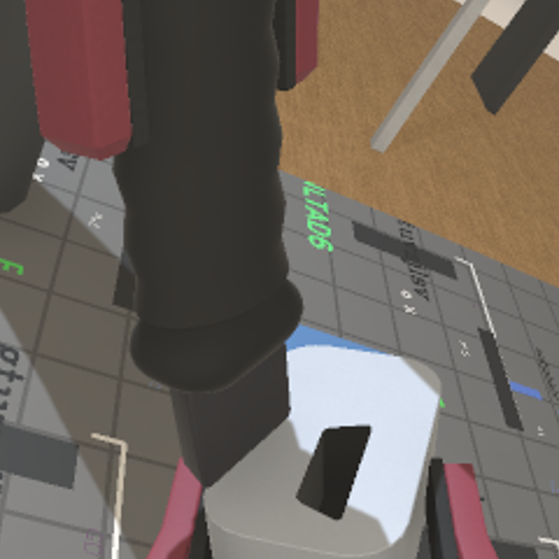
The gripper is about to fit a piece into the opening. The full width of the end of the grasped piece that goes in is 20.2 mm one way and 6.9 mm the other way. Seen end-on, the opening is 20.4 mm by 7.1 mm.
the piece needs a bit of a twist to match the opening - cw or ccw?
ccw
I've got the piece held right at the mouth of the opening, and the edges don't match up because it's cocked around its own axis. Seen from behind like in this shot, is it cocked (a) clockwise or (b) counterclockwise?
a
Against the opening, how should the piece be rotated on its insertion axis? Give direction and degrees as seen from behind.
Anticlockwise 19°
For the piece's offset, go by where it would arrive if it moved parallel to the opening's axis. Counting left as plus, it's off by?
14.3 mm
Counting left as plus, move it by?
-14.3 mm
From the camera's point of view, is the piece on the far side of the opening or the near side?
The far side
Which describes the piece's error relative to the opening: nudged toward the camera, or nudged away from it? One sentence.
It's nudged away from the camera.
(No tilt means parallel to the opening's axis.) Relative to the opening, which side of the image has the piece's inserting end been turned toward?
Right
